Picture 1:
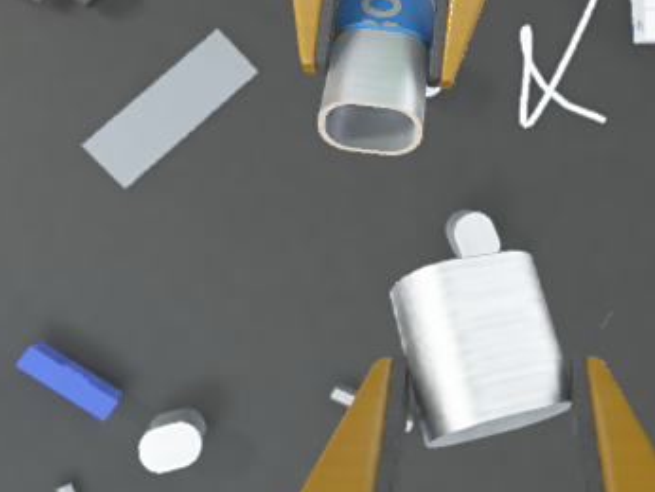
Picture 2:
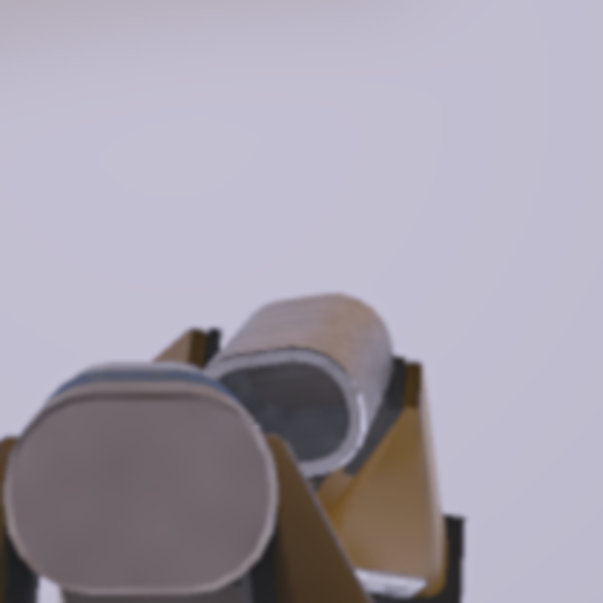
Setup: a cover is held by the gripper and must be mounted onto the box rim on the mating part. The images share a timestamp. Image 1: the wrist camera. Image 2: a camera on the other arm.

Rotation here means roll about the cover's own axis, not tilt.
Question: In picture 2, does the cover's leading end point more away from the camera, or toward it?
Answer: toward

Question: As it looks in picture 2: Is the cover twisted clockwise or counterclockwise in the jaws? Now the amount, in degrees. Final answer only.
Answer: 23° counterclockwise

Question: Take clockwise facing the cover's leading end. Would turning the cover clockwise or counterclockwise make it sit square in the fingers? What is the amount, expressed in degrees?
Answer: 23° clockwise

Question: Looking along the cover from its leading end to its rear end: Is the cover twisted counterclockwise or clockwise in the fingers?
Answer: counterclockwise
